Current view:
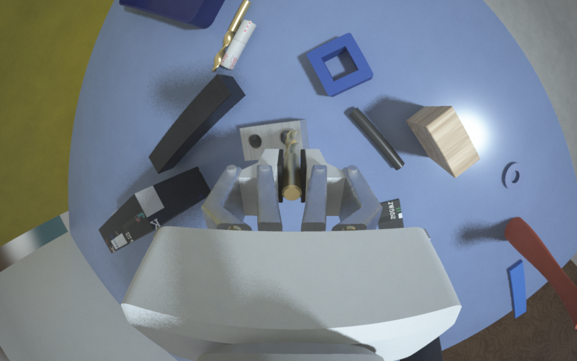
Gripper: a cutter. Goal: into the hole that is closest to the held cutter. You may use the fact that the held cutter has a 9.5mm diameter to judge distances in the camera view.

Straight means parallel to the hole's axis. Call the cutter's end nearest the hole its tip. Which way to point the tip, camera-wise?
Toward the camera.
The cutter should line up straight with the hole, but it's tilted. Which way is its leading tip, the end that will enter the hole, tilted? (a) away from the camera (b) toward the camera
a
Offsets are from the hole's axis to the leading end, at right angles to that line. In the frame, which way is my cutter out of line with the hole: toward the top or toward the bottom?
top
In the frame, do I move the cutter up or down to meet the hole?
down
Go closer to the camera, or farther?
Farther.
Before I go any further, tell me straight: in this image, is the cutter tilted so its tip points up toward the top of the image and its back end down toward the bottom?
Yes
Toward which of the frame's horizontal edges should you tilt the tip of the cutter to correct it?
Toward the bottom edge
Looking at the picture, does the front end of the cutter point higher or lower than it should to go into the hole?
higher
